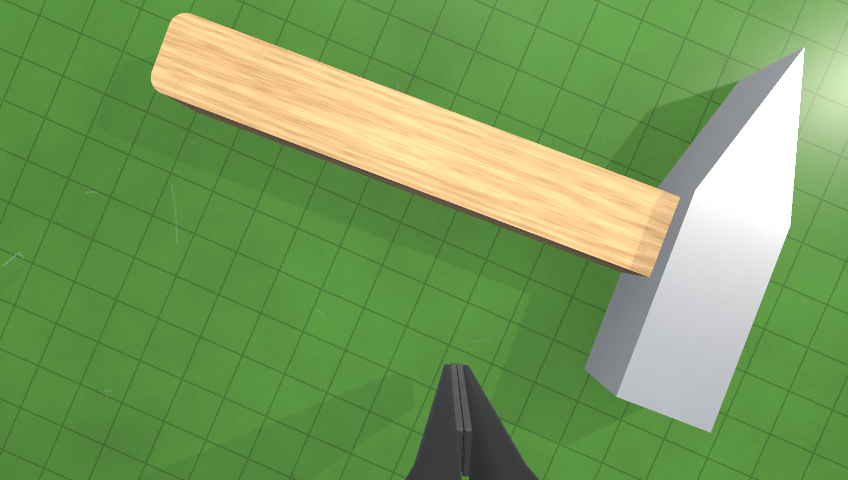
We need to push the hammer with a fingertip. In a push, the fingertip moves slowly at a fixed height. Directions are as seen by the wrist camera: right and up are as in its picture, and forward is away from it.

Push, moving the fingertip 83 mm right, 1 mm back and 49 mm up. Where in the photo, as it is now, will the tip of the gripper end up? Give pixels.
[700, 236]

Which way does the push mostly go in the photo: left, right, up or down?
right

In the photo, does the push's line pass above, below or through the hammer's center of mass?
Through it

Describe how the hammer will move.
It slides along with almost no turn.
